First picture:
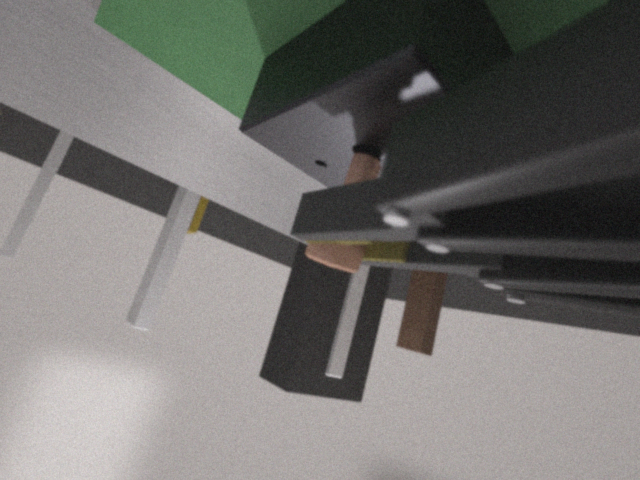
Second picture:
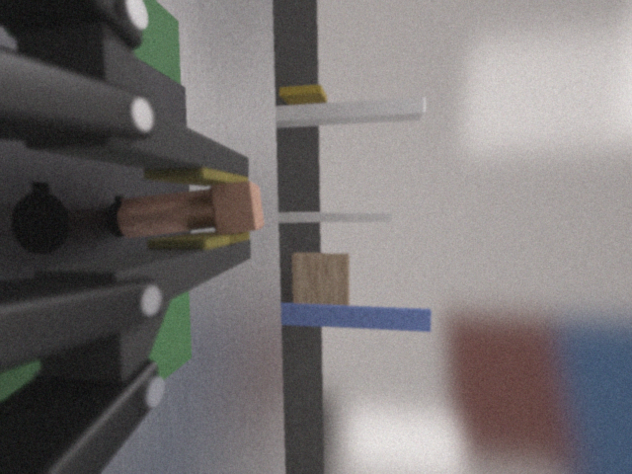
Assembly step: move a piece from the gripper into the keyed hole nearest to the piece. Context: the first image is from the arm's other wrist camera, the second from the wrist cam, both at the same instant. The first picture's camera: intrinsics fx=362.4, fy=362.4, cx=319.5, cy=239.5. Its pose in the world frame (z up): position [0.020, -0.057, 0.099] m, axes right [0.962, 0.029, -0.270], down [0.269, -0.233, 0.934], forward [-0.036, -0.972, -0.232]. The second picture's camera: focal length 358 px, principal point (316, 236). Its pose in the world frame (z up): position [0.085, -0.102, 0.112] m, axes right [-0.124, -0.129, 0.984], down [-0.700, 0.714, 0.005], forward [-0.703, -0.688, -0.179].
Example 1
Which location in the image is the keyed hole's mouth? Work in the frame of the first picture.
(366, 152)
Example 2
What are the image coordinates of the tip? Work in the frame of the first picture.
(367, 157)
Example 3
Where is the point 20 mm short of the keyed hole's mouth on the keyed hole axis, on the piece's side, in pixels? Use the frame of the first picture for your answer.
(352, 205)
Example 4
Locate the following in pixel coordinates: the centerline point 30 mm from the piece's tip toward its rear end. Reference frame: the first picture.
(338, 242)
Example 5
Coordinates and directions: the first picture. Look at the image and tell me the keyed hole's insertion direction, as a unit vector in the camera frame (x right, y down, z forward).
[0.27, -0.93, 0.23]
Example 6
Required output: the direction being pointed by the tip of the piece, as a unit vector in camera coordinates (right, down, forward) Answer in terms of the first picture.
[0.33, -0.95, 0.00]
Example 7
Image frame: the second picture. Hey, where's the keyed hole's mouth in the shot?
(120, 219)
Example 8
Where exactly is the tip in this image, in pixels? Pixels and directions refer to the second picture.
(125, 221)
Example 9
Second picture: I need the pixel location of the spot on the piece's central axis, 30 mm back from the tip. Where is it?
(231, 209)
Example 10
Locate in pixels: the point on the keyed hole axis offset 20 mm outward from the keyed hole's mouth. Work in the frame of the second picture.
(183, 219)
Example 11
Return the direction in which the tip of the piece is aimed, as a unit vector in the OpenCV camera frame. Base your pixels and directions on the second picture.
[-0.99, 0.12, -0.03]
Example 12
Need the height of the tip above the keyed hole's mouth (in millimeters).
2.9 mm
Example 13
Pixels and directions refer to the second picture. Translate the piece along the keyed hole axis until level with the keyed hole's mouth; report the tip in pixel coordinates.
(116, 221)
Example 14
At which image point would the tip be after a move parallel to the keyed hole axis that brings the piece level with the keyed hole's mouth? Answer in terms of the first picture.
(369, 150)
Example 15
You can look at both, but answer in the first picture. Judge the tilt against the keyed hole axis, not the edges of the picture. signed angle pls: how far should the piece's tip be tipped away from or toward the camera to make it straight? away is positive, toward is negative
+13°
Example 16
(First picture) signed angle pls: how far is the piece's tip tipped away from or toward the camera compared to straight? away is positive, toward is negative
-13°
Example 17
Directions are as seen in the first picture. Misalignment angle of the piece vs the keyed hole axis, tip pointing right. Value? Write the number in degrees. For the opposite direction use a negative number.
4
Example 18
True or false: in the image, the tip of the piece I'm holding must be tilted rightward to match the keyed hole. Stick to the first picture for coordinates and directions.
False
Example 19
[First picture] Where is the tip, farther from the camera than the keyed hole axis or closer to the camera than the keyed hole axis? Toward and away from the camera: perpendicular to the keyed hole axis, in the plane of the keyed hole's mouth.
Closer
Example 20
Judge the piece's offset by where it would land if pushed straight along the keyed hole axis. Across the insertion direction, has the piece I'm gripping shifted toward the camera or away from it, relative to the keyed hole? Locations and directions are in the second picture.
It has shifted toward the camera.
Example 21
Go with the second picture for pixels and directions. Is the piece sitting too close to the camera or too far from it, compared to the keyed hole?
Too close
